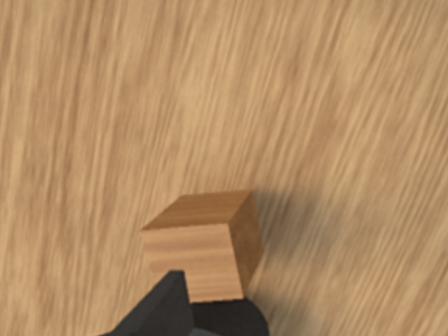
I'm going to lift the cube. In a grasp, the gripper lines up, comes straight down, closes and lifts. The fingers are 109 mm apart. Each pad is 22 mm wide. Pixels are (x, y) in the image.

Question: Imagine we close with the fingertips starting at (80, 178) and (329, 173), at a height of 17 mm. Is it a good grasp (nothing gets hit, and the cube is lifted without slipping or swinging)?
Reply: No
